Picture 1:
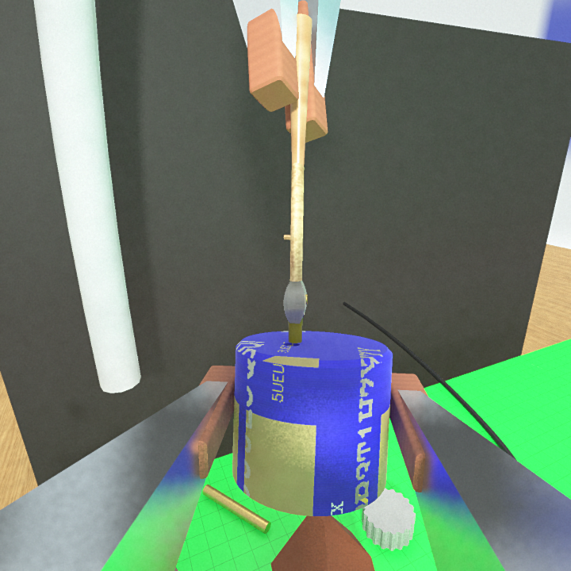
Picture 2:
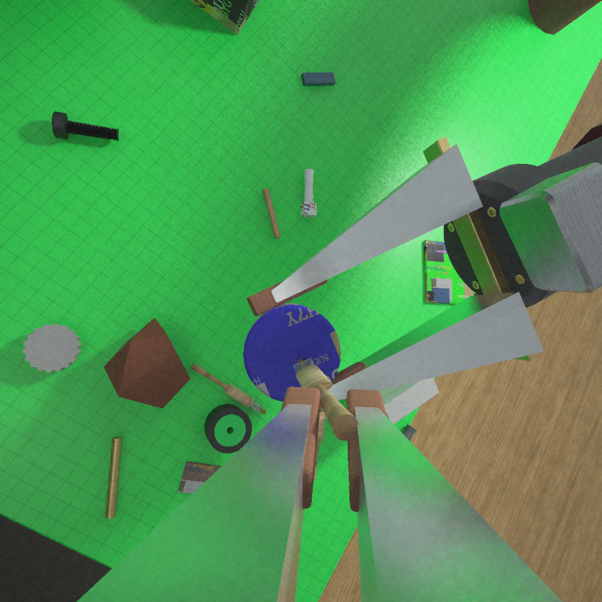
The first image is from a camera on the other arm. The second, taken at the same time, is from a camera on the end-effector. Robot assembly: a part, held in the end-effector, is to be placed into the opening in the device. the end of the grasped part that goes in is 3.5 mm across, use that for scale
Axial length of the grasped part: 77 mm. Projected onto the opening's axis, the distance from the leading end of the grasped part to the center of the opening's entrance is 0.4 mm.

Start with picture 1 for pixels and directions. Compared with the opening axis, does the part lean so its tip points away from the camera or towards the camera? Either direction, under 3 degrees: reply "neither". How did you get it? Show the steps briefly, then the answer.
If it were straight, the part would be seen about 79° from end-on
It's seen about 77° from end-on
Its back end leans 79 - 77 = 2° towards the camera, so its tip points away from the camera
Answer: neither
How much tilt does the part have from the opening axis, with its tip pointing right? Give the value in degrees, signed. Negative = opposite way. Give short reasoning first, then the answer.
Tip at (295, 341)
50 mm back along its center line: (298, 138)
If it were straight, that would be at (302, 141)
The difference has a component of 4.1 px left
At about 4.09 px/mm, that's 4.1 / 4.09 = 1.0 mm
Its back end leans asin(1.0 / 50) = 1° that way, so its tip points right
Answer: +1
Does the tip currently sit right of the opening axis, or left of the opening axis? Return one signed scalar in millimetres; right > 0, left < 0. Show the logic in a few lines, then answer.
Tip at (295, 341), opening at (291, 344)
Gap along the axis ≈ 0.4 mm
Pushed straight in, it lands at (295, 343)
Its miss has a component of 3.4 px right
Scale that way ≈ 3.98 px/mm
Offset = 3.4 / 3.98 = 0.9 mm
Answer: +0.9
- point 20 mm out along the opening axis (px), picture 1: (294, 264)
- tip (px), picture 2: (301, 363)
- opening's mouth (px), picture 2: (306, 363)
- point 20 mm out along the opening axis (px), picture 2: (310, 373)
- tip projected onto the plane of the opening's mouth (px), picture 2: (301, 363)
